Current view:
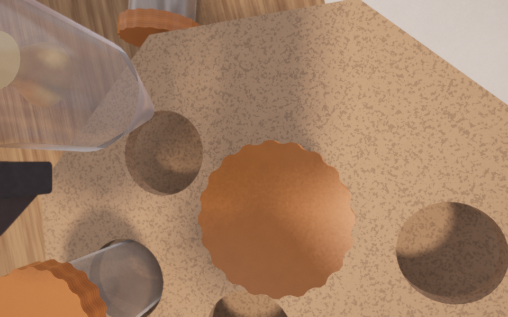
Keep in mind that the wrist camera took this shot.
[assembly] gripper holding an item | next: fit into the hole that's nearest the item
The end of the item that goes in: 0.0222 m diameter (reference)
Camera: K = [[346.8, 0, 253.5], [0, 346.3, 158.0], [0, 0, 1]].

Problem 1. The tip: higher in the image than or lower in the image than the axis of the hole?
higher
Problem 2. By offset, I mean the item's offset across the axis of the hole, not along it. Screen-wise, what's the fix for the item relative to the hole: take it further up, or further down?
Take it further down on the screen.
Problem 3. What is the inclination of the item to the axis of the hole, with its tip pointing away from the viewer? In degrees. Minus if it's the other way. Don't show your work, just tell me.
-1
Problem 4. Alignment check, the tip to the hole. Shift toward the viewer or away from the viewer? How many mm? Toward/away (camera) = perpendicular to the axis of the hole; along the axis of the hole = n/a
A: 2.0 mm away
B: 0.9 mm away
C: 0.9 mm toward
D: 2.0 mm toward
B
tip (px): (144, 110)
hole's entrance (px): (162, 153)
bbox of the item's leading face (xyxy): [134, 99, 154, 121]
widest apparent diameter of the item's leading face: 22 px
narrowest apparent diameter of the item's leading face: 20 px
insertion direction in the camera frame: [0.22, 0.00, 0.97]
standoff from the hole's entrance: 14.2 mm
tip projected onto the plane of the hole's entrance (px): (170, 117)
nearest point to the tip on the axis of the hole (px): (135, 152)
